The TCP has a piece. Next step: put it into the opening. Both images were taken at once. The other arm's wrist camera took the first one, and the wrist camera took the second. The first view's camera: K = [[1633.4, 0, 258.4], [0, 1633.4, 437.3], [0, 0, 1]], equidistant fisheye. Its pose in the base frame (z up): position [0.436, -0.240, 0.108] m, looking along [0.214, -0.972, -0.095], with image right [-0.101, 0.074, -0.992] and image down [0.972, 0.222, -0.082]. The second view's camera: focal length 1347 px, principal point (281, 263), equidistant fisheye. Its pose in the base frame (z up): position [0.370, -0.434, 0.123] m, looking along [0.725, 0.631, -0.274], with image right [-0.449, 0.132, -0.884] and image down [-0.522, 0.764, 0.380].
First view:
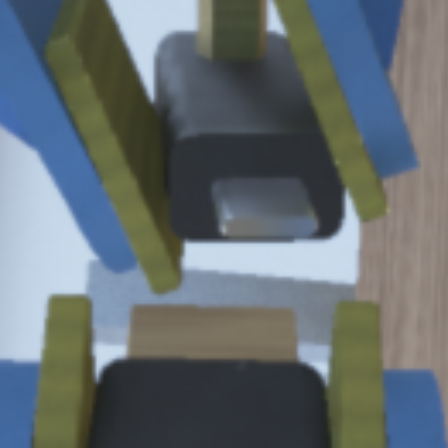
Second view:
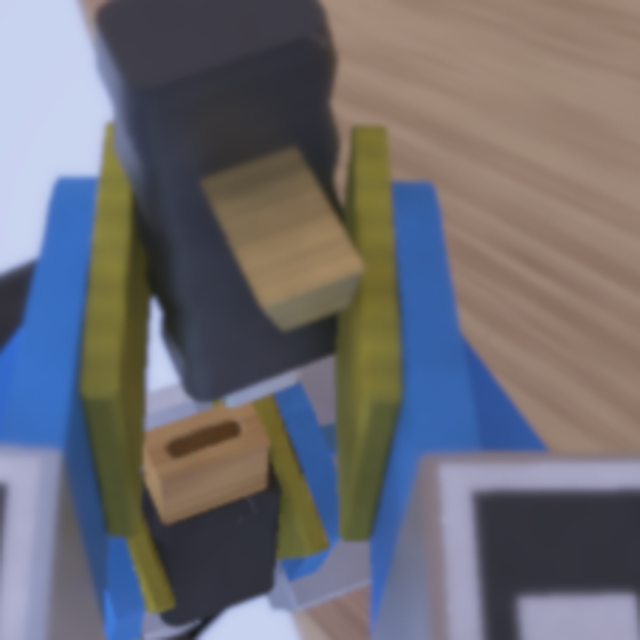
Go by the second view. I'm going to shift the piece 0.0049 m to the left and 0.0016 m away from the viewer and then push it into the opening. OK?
Not yet. Tilt the piece's back end 5 deg to the right, pivoting on its leading end. Then make that move, and slide it straight in.
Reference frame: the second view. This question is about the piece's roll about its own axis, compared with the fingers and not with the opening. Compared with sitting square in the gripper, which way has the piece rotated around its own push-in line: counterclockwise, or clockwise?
It has rotated counterclockwise, by 22 degrees.
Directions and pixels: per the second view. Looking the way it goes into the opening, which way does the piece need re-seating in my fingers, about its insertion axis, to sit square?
Clockwise
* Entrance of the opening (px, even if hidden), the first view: (212, 342)
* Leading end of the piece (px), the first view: (269, 227)
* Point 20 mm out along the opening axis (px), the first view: (215, 225)
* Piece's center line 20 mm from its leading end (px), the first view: (244, 142)
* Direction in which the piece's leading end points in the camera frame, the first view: [0.10, 0.47, -0.88]
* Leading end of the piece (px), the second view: (260, 388)
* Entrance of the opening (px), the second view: (204, 437)
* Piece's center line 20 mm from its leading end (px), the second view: (240, 245)
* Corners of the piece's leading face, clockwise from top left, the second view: (218, 395), (295, 365), (303, 381), (225, 411)
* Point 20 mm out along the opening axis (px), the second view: (200, 318)
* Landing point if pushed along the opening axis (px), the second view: (258, 453)
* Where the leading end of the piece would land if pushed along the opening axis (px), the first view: (273, 298)
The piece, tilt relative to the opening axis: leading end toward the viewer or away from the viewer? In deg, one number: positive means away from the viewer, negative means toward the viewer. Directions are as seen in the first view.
-2
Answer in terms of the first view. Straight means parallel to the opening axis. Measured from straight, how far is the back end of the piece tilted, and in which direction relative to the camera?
2°, away from the camera
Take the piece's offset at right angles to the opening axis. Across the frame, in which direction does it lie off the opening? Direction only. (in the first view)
right
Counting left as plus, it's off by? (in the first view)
-4.1 mm
